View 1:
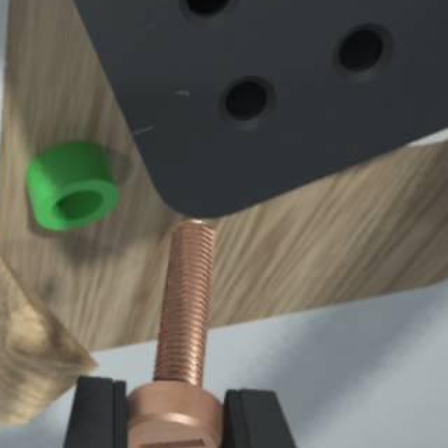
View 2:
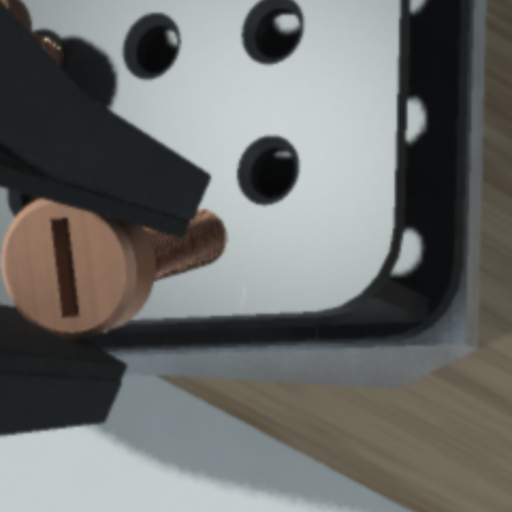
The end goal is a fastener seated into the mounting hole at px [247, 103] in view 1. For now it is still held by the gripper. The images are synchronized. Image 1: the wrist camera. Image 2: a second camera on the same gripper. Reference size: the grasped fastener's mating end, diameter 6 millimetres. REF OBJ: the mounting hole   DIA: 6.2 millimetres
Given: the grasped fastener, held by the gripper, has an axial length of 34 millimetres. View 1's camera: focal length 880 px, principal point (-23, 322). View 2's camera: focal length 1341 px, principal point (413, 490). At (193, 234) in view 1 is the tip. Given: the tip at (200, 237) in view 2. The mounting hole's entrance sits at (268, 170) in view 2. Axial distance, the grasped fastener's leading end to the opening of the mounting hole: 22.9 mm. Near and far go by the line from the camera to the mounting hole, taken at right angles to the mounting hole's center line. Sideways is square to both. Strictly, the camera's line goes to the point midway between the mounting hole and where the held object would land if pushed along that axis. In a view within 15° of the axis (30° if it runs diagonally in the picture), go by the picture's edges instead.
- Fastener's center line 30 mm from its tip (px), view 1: (173, 417)
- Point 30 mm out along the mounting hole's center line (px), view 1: (295, 185)
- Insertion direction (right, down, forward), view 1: [0.06, -0.54, 0.84]
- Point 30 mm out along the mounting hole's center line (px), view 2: (125, 89)
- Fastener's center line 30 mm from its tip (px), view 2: (84, 263)
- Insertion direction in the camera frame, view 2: [0.38, 0.05, 0.93]
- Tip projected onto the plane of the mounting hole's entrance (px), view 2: (301, 280)
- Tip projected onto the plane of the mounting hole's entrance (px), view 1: (172, 168)
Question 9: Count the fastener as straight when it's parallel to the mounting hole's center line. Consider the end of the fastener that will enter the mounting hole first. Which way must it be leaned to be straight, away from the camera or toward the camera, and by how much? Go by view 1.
Away from the camera, 12°
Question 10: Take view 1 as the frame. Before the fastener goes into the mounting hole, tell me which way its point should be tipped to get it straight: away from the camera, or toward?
Away
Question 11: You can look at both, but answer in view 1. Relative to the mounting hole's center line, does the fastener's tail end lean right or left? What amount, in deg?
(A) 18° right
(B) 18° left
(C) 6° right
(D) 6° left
B
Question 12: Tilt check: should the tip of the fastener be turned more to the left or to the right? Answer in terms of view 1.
left
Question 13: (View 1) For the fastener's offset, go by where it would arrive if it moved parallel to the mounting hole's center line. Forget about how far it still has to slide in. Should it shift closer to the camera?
Yes
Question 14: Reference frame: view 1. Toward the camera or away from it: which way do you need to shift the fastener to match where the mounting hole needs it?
Toward
